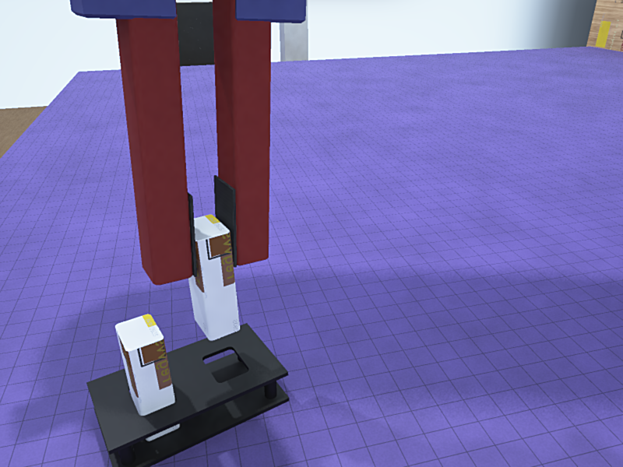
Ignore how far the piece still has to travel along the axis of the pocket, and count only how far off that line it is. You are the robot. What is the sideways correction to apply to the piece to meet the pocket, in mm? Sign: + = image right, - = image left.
+1.4 mm

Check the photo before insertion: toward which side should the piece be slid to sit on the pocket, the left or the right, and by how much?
The right, 1.4 mm

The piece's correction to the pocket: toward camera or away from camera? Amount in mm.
Toward camera, 3.7 mm.

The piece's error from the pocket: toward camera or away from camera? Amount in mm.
Away from camera, 3.7 mm.
